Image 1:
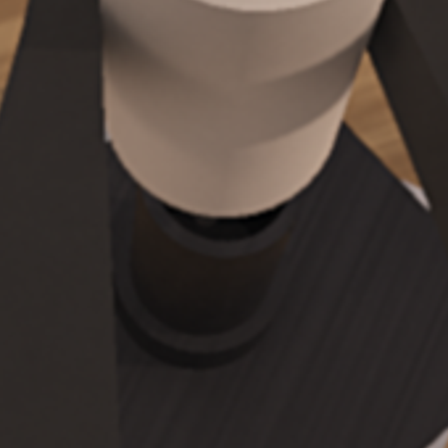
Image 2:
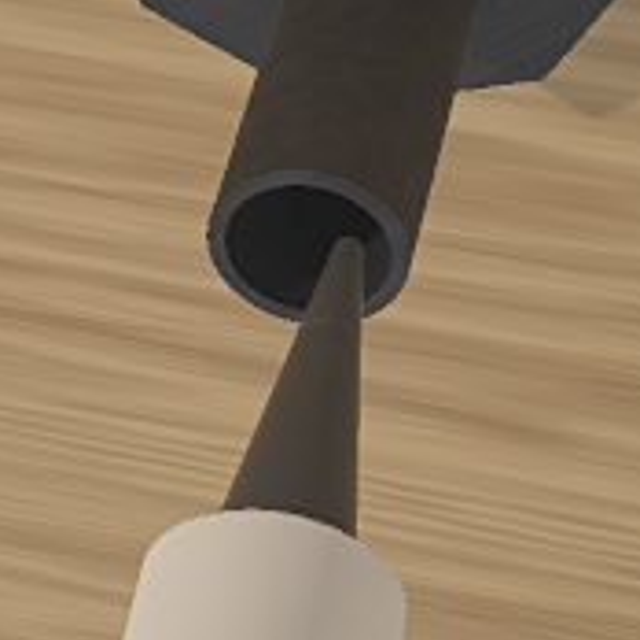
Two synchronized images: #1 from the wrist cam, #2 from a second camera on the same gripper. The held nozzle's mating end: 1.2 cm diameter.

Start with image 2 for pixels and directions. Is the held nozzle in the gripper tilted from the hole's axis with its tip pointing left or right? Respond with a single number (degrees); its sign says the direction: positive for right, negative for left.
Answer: -2

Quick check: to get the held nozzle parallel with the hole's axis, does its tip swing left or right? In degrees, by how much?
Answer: right, 2 deg

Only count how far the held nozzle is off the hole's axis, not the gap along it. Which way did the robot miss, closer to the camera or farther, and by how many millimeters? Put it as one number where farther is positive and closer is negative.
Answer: -4.5 mm

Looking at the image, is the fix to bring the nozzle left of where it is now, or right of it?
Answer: The fix is to bring it left.

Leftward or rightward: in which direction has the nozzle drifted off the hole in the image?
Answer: Rightward

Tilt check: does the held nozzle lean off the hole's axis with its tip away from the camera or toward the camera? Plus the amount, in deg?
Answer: away, 1 deg
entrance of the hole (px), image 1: (223, 175)
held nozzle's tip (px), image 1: (205, 214)
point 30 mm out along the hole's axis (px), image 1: (249, 68)
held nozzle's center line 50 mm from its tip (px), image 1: (230, 37)
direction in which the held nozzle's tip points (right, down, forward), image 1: [0.03, 0.40, 0.91]
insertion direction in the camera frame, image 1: [0.00, 0.43, 0.90]
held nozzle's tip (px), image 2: (348, 248)
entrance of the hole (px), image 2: (307, 251)
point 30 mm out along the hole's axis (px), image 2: (225, 534)
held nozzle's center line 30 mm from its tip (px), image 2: (284, 540)
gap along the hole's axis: 2.8 mm
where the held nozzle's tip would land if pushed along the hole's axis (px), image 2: (355, 223)
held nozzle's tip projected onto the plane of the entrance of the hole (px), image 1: (203, 222)
